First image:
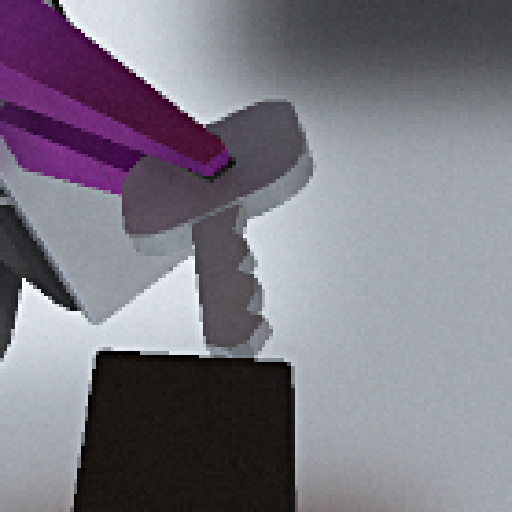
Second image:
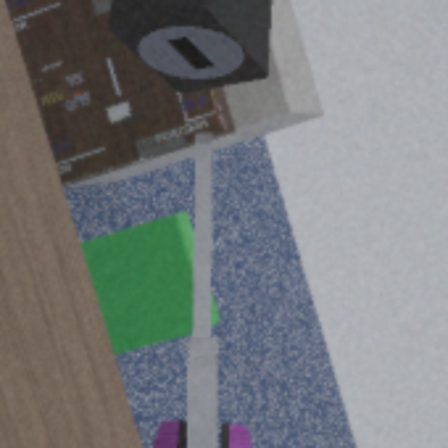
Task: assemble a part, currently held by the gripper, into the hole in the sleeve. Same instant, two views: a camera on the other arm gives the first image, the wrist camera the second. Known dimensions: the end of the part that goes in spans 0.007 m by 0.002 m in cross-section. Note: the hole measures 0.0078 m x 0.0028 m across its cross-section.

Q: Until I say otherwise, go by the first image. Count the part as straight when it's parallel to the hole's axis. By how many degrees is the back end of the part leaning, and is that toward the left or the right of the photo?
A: 5°, toward the left.

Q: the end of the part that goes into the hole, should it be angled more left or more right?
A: left

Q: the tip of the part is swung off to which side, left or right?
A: right

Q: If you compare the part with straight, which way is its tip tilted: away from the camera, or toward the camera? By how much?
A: Toward the camera, 6 degrees

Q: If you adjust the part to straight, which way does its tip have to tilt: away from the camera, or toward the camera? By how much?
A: Away from the camera, 6 degrees

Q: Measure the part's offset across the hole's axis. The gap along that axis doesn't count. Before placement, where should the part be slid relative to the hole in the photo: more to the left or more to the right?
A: It should be slid more to the left.
